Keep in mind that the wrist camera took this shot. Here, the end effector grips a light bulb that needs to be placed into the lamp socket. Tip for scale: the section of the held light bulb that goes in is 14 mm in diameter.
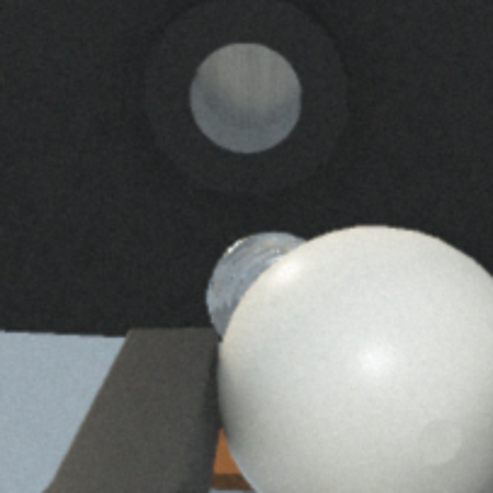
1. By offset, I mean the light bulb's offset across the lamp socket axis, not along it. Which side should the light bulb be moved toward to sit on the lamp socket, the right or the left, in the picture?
left
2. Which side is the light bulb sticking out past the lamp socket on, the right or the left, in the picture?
right
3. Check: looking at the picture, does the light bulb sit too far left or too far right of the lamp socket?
Too far right
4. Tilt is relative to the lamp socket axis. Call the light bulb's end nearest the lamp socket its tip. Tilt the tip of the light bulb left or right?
Right
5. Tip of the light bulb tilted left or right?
Left
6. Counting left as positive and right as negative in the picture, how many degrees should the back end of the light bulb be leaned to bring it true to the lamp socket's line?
20°
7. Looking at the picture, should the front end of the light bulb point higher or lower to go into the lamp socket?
higher
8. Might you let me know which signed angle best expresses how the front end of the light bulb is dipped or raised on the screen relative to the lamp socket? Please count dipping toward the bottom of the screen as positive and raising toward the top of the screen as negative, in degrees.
+2°
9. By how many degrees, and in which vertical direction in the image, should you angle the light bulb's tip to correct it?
2° up
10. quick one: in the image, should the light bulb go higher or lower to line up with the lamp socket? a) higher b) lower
a
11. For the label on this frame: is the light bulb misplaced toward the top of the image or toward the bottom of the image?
Bottom
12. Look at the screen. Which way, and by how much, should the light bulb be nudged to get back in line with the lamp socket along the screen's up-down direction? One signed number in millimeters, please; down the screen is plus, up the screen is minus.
-8 mm
